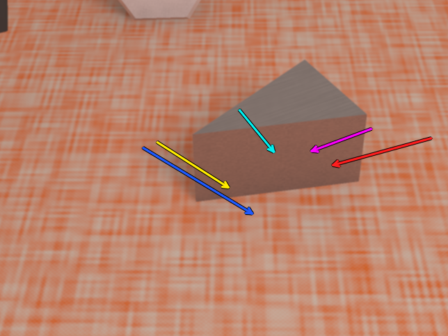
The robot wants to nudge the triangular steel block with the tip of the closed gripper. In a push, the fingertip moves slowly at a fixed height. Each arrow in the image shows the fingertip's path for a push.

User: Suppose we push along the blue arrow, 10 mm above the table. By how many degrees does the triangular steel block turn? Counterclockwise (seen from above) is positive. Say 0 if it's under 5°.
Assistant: 45
